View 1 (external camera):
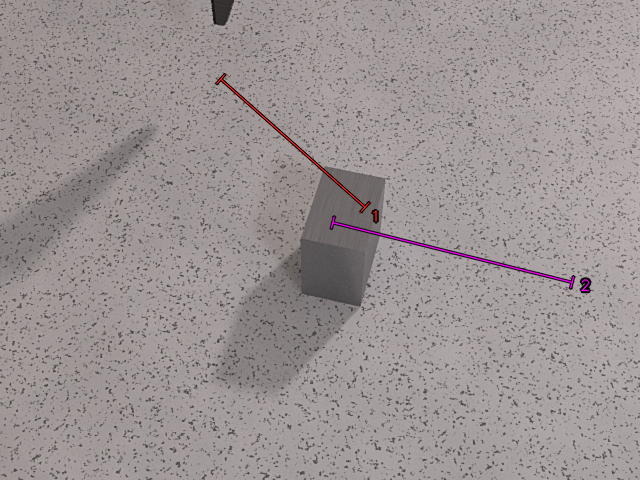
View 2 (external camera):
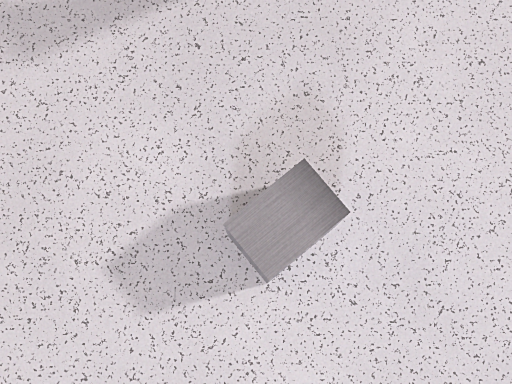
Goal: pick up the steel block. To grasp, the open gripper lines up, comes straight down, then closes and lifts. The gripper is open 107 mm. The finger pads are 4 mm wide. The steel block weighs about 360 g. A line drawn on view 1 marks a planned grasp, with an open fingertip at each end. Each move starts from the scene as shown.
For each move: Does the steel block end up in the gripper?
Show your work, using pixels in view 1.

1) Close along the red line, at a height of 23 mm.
Open fingertips: (220, 79) and (365, 207)
Way in: a finger hits the steel block at (372, 180).
Answer: No

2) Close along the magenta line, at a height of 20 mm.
Open fingertips: (332, 222) and (572, 282)
Way in: a finger hits the steel block at (329, 195).
Answer: No
